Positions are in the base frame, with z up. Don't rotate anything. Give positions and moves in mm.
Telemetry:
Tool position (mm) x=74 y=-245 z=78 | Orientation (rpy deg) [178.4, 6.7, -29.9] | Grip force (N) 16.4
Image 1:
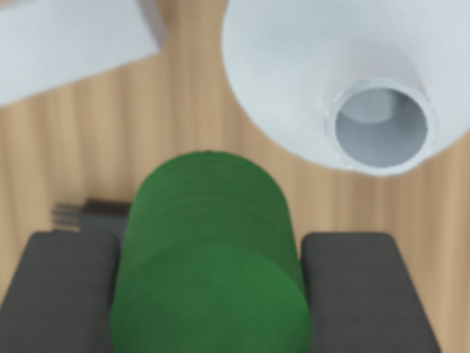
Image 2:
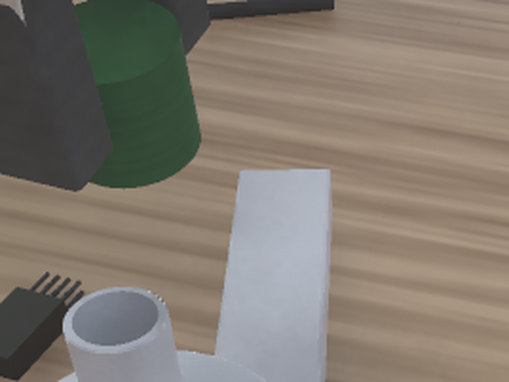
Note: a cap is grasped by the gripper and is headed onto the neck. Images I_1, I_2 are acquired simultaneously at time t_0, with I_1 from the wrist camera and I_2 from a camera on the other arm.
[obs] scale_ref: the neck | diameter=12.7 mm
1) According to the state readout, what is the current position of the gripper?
x=74 y=-245 z=78
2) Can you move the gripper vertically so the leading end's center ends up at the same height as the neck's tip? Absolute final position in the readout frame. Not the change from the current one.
x=74 y=-245 z=67
